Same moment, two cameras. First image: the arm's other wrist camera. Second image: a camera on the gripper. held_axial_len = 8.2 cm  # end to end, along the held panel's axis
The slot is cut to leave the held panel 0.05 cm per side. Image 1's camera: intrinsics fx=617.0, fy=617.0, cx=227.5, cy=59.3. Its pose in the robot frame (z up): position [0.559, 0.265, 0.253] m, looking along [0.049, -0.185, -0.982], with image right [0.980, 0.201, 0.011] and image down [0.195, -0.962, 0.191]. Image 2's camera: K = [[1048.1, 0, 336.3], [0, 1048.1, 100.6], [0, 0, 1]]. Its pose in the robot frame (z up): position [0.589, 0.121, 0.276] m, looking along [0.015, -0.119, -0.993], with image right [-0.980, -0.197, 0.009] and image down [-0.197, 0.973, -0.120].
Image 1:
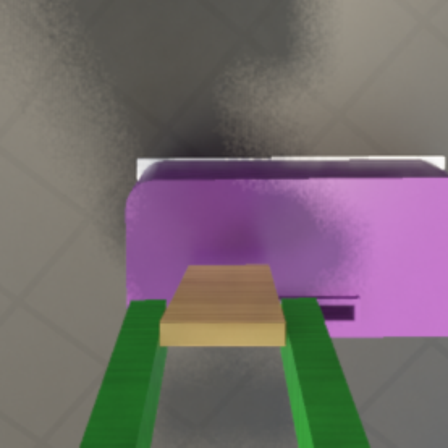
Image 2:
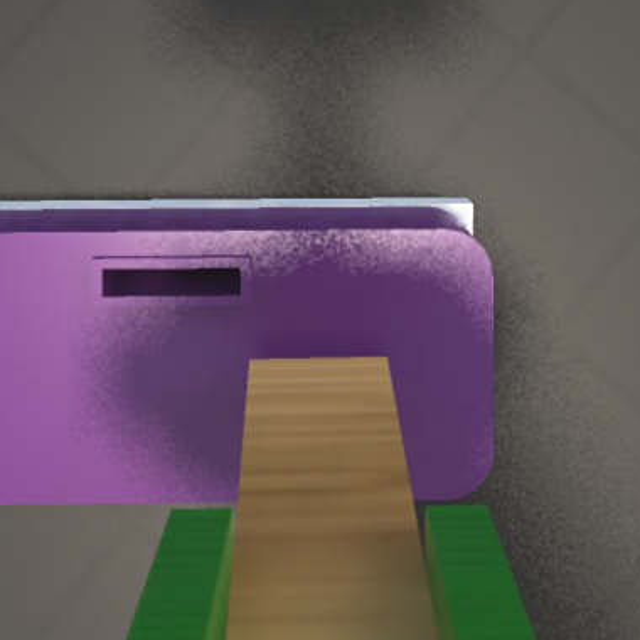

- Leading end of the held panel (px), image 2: (318, 368)
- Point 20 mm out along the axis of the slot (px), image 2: (156, 303)
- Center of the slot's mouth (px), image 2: (171, 282)
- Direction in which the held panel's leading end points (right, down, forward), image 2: [-0.04, -0.24, 0.97]
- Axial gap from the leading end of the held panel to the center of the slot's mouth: 5.0 mm
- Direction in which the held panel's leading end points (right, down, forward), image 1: [0.02, 0.17, 0.99]
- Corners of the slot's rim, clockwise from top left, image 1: (274, 305), (354, 304), (354, 320), (274, 321)

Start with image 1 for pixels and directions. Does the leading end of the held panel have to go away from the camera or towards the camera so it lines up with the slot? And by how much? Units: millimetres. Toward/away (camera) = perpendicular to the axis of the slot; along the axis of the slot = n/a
Away, 23.2 mm
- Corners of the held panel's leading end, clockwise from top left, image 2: (249, 359), (386, 356), (386, 378), (250, 381)
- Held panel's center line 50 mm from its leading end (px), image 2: (325, 515)
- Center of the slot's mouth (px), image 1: (314, 313)
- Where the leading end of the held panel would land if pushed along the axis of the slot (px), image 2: (318, 362)
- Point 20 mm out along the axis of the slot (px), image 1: (323, 339)
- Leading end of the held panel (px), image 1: (229, 272)

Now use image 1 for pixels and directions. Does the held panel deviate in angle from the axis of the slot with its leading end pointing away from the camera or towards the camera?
Away

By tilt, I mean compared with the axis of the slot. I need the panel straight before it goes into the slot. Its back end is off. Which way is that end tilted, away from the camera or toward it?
Toward the camera.
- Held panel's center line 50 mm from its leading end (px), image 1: (225, 303)
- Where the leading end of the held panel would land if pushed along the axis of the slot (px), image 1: (228, 267)
